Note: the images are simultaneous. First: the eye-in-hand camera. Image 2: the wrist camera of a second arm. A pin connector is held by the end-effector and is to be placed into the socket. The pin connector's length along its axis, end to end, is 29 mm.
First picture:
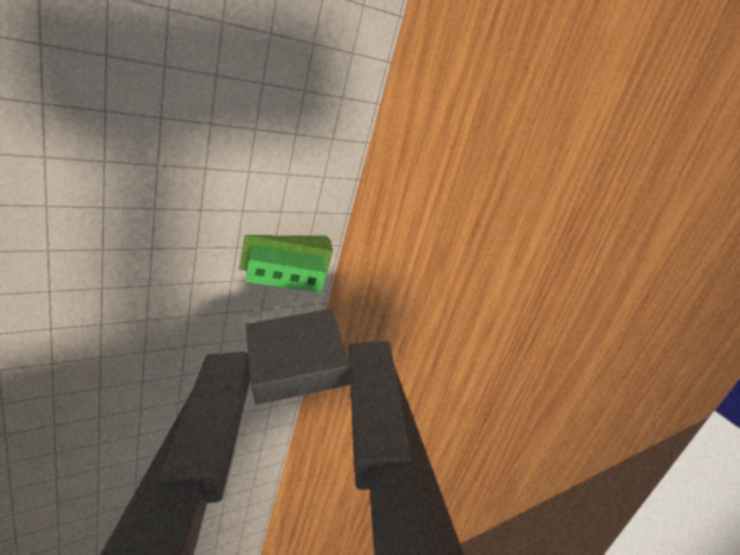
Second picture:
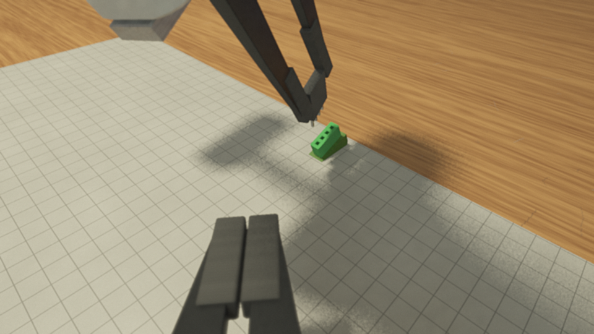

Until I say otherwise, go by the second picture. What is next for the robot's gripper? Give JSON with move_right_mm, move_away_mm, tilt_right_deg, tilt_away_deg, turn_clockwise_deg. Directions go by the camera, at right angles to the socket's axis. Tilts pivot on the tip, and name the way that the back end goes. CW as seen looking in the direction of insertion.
{"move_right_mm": 0.9, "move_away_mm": -1.0, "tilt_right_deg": -7, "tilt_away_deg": -3, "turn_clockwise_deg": 18}
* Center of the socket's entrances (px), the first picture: (286, 277)
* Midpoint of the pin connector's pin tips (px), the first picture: (286, 306)
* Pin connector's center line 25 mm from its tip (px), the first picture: (300, 372)
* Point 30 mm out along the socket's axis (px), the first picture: (286, 338)
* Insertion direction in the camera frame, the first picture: [-0.14, -0.50, 0.86]
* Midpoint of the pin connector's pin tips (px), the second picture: (317, 117)
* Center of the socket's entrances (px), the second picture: (324, 135)
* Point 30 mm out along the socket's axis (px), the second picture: (315, 105)
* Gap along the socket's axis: 17.8 mm
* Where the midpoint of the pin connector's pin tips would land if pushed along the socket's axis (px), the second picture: (323, 134)
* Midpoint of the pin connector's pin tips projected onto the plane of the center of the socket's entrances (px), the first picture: (286, 273)
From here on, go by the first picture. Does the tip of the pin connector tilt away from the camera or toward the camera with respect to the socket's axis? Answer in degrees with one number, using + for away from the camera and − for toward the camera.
-3.5
